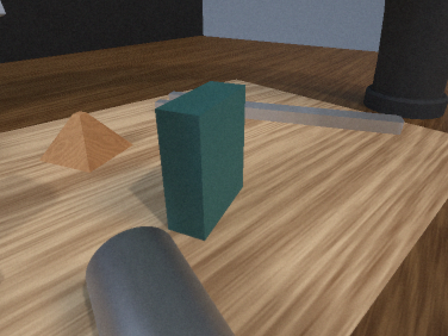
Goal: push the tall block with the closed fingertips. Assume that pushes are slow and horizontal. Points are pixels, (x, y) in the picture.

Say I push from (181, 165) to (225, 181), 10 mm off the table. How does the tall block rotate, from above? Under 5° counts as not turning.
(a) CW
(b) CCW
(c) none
a
